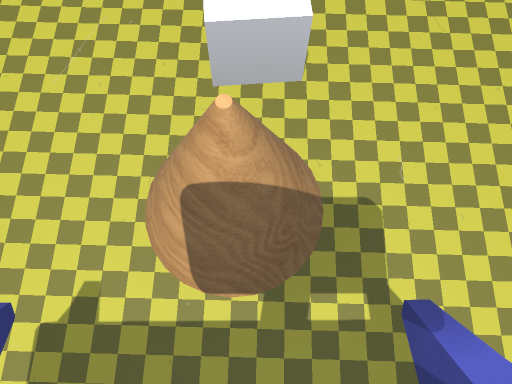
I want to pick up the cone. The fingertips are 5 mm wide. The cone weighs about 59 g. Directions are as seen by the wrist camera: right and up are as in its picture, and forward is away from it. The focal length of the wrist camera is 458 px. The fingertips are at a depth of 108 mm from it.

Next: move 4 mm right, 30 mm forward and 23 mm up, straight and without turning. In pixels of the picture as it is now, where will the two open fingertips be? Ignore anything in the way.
(80, 206) and (384, 205)

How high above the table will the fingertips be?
37 mm

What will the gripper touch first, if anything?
Nothing
